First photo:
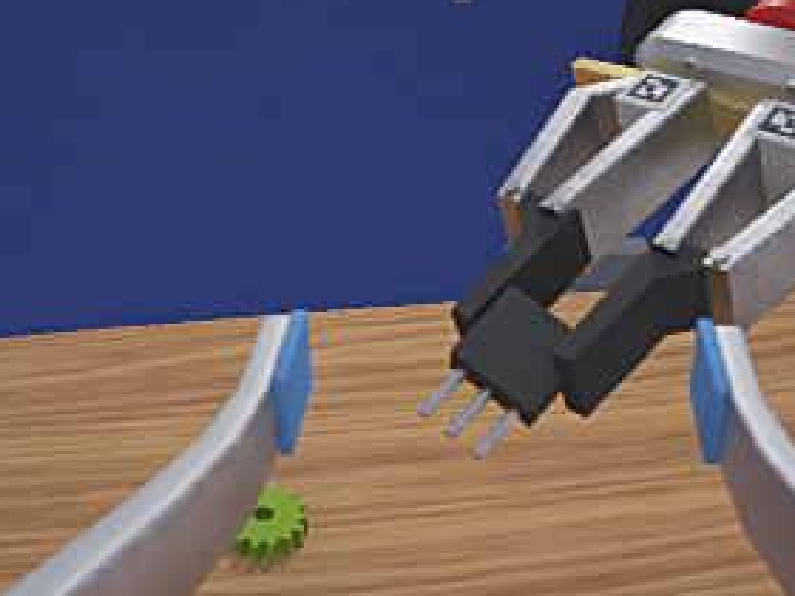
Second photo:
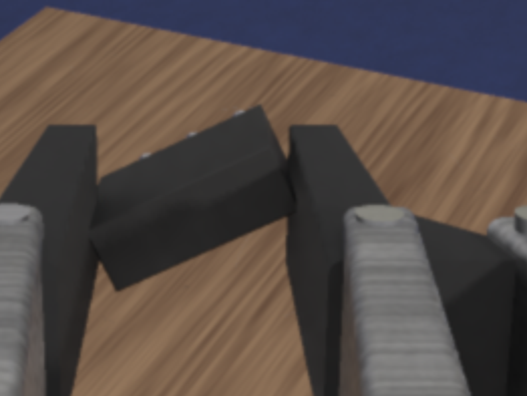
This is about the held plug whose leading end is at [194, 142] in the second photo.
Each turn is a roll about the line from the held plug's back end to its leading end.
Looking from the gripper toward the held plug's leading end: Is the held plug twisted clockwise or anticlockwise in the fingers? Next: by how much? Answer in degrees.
26° anticlockwise
